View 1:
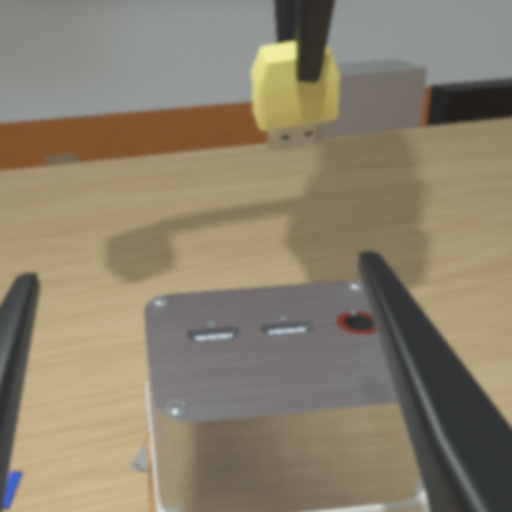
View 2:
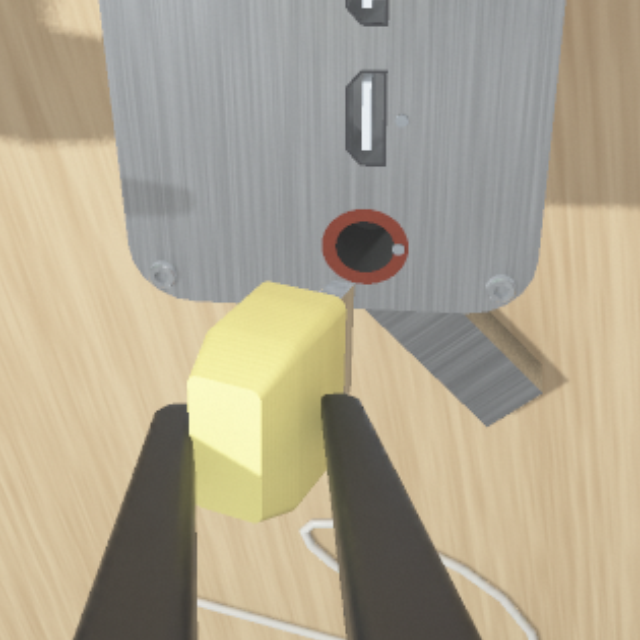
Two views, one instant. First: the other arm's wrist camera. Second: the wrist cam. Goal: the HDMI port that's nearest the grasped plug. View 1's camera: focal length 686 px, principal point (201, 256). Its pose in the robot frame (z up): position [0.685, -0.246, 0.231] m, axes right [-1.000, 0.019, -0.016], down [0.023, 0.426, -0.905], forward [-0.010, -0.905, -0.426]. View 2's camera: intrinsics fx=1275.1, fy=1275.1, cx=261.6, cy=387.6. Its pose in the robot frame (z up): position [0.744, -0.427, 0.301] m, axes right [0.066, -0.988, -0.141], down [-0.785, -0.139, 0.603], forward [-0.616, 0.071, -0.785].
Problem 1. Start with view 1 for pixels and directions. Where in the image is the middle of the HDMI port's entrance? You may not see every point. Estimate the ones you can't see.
(287, 328)
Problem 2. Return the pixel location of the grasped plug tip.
(294, 144)
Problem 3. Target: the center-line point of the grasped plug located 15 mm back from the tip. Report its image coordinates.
(295, 95)
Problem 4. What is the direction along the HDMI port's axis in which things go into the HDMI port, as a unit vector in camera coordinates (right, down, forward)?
[0.02, 0.90, 0.43]
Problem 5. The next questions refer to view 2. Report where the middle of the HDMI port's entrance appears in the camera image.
(366, 119)
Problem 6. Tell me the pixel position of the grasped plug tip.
(335, 333)
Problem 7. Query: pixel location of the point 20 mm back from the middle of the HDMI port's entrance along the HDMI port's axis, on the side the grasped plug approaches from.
(354, 182)
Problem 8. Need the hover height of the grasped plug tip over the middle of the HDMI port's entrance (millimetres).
56.9
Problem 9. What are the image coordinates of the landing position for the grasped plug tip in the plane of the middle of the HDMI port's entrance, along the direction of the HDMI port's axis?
(371, 119)
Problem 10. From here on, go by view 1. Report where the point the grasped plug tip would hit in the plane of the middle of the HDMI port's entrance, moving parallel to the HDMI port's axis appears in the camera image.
(286, 326)
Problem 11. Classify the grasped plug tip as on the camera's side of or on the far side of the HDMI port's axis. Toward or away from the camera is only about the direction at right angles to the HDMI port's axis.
Far side
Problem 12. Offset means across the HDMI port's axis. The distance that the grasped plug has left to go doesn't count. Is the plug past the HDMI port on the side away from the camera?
Yes
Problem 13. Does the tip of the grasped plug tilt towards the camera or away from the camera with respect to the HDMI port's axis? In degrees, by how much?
19° away
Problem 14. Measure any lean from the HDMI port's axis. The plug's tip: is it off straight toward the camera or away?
Away, by 19°.
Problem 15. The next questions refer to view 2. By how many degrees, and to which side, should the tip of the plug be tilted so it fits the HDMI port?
19° to the left
